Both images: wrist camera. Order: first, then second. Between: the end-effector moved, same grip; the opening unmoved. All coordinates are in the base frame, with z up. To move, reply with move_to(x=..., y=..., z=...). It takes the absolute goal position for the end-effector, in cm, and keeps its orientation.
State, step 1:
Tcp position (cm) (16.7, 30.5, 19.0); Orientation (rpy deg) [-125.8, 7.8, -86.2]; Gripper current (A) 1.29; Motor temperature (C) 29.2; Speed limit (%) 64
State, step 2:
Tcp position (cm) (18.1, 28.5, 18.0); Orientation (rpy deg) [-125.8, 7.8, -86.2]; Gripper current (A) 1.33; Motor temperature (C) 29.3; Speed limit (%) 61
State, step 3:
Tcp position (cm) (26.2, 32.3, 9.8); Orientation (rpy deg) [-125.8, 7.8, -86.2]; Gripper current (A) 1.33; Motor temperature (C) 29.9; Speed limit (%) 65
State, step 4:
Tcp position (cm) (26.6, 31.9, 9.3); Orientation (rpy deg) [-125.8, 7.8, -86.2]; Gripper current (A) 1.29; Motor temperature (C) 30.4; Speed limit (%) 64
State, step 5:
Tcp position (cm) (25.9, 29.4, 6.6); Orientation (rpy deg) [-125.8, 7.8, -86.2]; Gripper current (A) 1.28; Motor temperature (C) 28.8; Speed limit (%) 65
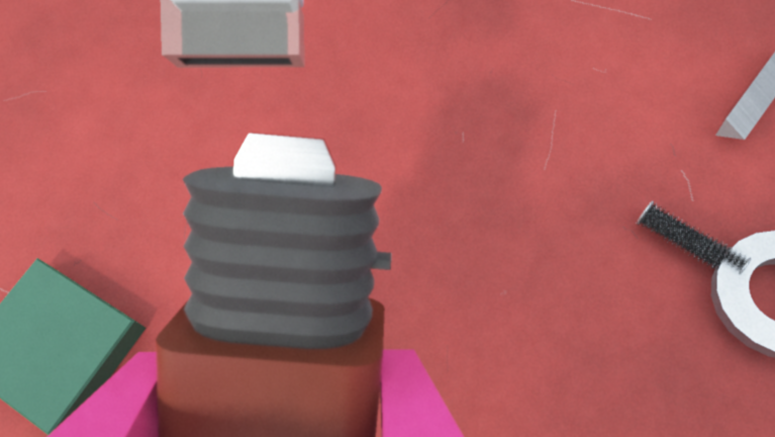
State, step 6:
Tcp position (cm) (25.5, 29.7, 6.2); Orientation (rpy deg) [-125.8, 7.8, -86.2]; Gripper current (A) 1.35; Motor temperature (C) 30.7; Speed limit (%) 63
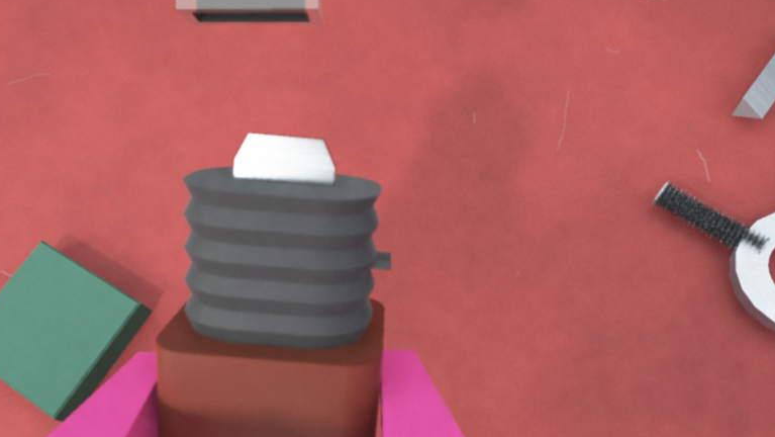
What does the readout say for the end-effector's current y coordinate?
29.7 cm

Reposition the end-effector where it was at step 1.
move_to(x=16.7, y=30.5, z=19.0)
